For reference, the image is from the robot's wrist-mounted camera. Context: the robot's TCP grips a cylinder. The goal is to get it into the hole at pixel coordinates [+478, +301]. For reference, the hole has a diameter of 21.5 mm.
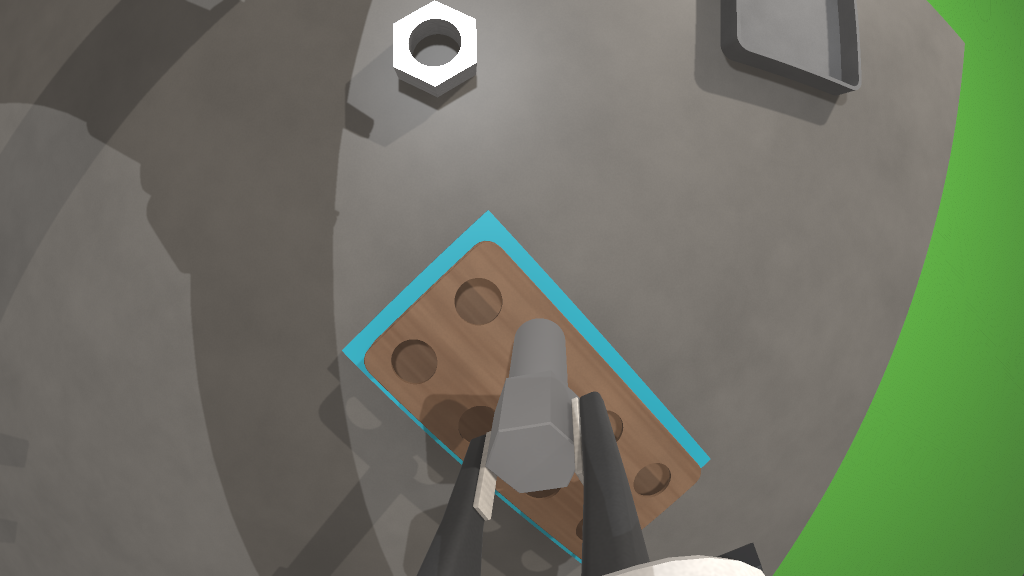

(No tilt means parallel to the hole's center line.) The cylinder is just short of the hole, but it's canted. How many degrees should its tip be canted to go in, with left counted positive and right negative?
+9°
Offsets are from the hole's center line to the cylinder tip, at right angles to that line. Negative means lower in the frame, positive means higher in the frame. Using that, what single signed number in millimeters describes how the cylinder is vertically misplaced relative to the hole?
-11 mm
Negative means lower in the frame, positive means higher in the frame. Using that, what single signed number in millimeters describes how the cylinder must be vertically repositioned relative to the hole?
+11 mm
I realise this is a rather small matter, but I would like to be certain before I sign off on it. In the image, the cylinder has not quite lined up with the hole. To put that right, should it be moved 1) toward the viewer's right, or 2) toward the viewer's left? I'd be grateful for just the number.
2
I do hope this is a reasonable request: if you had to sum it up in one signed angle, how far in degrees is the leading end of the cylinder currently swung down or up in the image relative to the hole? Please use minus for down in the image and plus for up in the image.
+14°
